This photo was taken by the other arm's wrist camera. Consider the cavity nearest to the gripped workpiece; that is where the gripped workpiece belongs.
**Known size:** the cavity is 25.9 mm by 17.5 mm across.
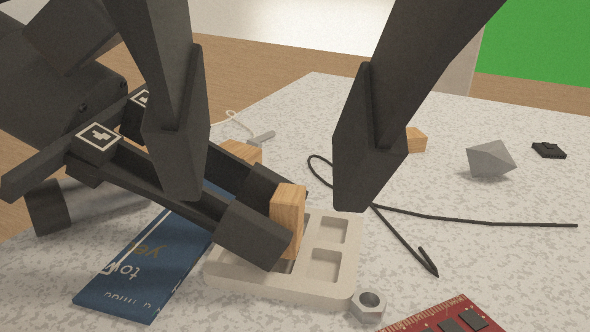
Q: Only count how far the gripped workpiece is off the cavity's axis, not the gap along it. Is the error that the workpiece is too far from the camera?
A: Yes
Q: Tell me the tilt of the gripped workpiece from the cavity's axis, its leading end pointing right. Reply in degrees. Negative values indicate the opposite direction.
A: -2
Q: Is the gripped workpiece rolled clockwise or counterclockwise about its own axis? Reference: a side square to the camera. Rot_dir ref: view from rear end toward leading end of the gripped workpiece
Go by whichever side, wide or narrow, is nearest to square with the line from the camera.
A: clockwise
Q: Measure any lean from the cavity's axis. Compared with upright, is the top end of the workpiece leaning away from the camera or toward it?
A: away
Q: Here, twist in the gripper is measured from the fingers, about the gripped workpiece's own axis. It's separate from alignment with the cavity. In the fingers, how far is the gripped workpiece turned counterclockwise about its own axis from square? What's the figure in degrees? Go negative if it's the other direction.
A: 2
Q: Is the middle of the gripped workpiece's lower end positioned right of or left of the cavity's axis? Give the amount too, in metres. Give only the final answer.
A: 0.0026 m right
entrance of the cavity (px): [280, 256]
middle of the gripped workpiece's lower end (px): [285, 246]
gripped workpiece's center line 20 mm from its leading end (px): [287, 216]
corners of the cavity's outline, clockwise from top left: [272, 240], [300, 245], [290, 274], [259, 269]
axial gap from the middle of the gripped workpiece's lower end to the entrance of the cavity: 0.0030 m
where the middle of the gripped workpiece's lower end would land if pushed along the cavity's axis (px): [285, 251]
